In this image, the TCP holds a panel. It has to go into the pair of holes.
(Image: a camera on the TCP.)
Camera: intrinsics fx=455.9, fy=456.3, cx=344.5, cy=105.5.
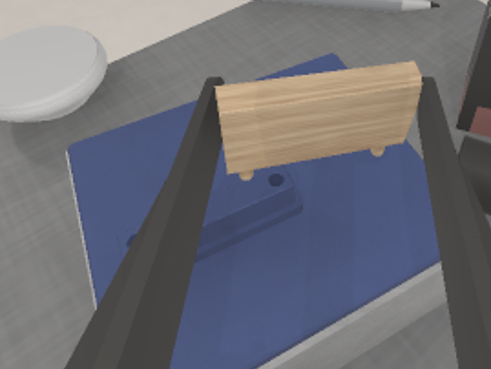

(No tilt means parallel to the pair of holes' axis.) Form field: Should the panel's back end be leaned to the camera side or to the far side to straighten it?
The back end should be leaned 5° to the far side.
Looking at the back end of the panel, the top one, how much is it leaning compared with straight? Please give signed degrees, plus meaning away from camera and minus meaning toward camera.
-5°
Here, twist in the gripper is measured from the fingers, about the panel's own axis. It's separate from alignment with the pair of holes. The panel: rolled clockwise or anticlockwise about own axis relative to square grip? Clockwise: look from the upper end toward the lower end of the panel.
anticlockwise
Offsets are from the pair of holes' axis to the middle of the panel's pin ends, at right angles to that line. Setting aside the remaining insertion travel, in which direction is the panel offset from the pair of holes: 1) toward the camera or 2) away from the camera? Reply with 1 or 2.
2
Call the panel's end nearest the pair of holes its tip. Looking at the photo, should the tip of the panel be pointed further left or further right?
It should be pointed further right.
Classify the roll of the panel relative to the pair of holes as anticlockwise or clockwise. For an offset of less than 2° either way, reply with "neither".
clockwise
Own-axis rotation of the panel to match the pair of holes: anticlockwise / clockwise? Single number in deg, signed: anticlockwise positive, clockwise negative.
13
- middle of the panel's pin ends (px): (314, 162)
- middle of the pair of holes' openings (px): (209, 208)
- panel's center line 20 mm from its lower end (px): (319, 127)
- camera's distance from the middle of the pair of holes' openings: 15.2 cm
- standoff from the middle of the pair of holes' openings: 2.1 mm
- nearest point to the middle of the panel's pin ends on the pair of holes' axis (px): (208, 205)
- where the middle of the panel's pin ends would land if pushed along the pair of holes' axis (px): (314, 166)
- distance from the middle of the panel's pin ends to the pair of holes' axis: 35.8 mm
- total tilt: 7°
